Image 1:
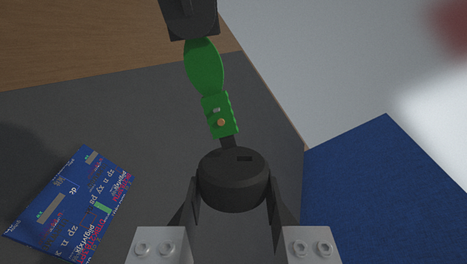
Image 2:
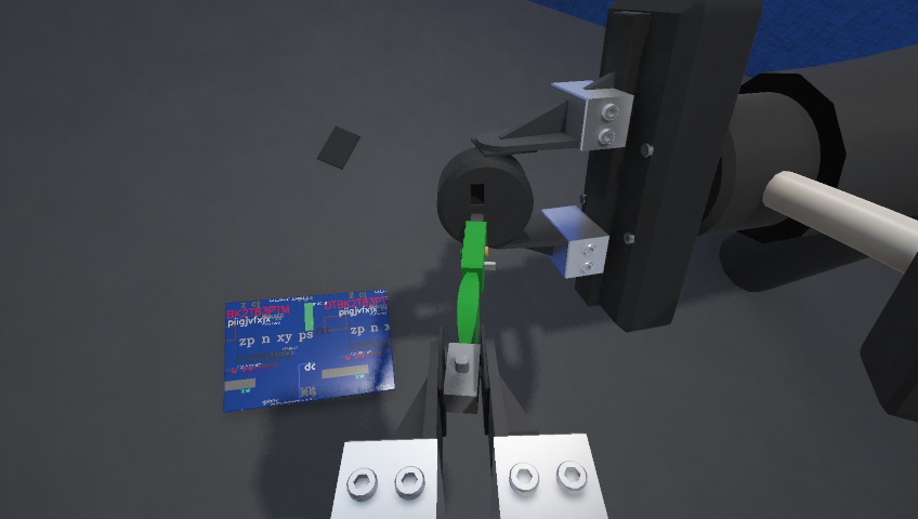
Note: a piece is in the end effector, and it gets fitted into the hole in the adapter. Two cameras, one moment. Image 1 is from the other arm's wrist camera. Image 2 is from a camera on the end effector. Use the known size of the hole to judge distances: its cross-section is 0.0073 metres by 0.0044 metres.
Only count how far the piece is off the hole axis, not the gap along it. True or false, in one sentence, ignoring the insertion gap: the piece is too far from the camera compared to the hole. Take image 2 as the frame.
True, it is too far from the camera.
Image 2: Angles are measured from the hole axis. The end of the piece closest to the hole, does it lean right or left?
It leans right.
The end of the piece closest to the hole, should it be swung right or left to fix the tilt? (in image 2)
It should be swung left.
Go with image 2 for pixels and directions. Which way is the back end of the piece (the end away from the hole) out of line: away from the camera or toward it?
Away from the camera
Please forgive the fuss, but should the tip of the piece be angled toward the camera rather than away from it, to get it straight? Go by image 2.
No
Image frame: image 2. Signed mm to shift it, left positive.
-1 mm
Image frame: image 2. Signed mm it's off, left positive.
1 mm
